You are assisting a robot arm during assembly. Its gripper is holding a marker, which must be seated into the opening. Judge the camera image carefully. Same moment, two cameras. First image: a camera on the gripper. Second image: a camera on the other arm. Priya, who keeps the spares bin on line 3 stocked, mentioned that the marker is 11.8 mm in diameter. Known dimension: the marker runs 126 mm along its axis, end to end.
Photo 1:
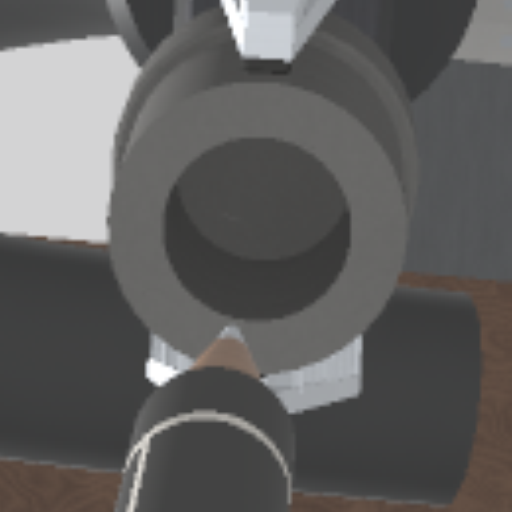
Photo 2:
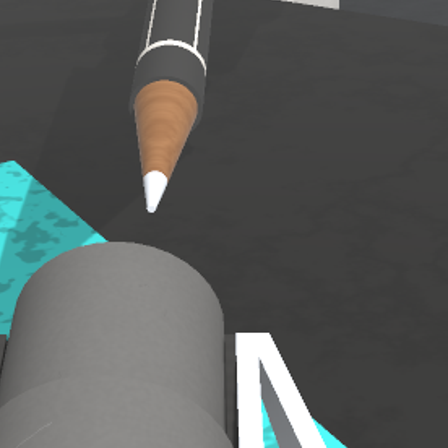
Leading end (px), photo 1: (232, 332)
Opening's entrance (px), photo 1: (257, 229)
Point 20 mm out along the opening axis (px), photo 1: (249, 282)
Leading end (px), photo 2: (151, 209)
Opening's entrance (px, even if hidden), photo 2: (118, 327)
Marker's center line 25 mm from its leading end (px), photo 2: (164, 118)
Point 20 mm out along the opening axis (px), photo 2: (127, 234)
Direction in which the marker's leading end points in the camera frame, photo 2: [-0.04, 0.48, -0.88]
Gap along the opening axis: 24.9 mm
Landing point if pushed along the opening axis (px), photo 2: (143, 321)
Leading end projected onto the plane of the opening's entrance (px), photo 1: (243, 263)

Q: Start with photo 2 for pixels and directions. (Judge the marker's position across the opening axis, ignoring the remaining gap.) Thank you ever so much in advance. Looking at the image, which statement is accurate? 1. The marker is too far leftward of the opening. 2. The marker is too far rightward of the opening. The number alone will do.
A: 2

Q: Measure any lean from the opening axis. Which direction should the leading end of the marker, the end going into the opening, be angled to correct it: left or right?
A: right

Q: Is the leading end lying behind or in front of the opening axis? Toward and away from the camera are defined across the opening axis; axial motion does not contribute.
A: In front

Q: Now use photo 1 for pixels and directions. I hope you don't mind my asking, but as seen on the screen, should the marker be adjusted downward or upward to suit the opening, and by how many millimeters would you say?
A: Upward, 3.1 mm

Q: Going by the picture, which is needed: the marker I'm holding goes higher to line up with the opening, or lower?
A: higher

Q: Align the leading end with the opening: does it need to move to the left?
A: No

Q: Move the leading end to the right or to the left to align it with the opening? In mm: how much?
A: 1.3 mm right
